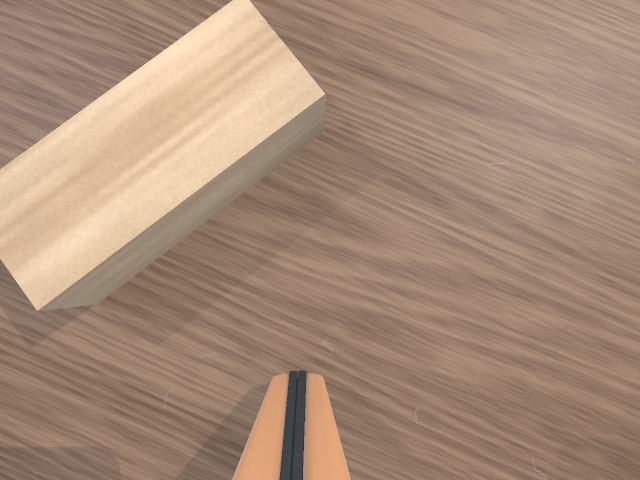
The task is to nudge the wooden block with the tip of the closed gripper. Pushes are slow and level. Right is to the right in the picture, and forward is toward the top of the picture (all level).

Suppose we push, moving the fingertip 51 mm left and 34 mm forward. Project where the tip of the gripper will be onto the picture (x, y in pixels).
(81, 241)

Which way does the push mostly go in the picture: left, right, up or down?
left

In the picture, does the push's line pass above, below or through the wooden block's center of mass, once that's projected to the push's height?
Below it

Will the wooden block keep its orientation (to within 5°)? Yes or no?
No
